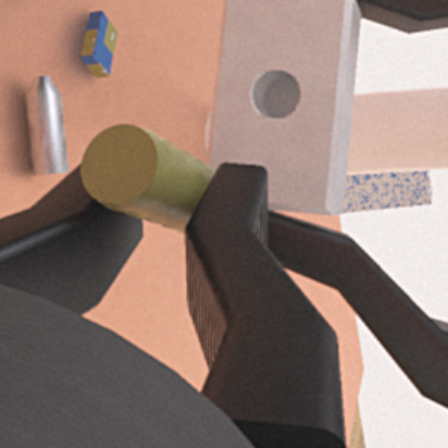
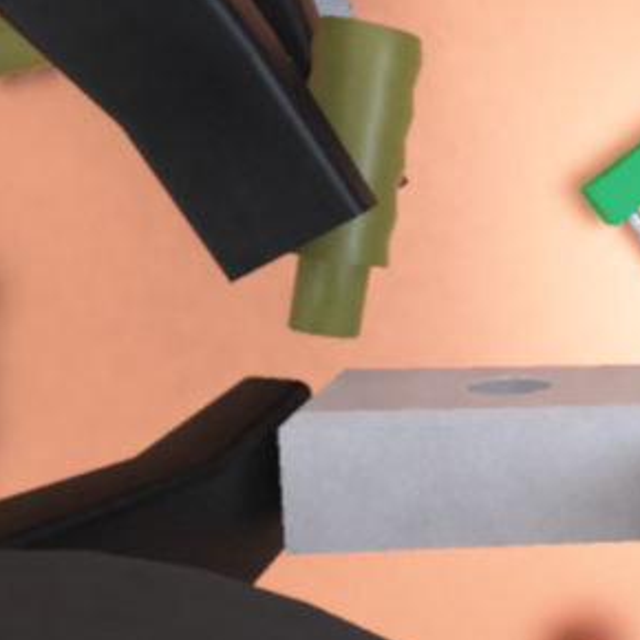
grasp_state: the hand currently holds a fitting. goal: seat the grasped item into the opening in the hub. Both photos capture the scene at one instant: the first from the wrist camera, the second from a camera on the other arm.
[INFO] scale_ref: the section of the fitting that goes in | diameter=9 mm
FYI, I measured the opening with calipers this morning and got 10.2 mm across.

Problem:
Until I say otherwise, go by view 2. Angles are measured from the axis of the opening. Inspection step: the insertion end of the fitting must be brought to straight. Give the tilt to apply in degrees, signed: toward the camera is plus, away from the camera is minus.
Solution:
-3°
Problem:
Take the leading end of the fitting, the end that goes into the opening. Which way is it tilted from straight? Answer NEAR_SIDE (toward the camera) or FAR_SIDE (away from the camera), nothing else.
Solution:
NEAR_SIDE
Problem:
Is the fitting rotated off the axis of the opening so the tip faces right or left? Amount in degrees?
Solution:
11° left
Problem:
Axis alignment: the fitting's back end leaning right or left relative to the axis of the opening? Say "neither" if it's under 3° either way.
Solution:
right
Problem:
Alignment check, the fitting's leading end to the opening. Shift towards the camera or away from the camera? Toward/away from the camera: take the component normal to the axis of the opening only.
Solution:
towards
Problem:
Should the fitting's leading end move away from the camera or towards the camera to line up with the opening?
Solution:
towards
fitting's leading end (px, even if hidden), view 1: (212, 207)
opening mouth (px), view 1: (275, 93)
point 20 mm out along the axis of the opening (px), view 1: (250, 80)
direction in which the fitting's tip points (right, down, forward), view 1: [0.17, 0.28, 0.94]
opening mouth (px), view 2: (510, 384)
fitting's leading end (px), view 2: (323, 332)
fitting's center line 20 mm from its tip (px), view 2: (348, 179)
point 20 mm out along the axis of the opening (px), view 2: (506, 224)
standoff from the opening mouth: 5.4 mm
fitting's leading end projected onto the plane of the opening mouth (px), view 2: (325, 373)
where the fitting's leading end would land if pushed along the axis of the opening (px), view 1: (220, 206)
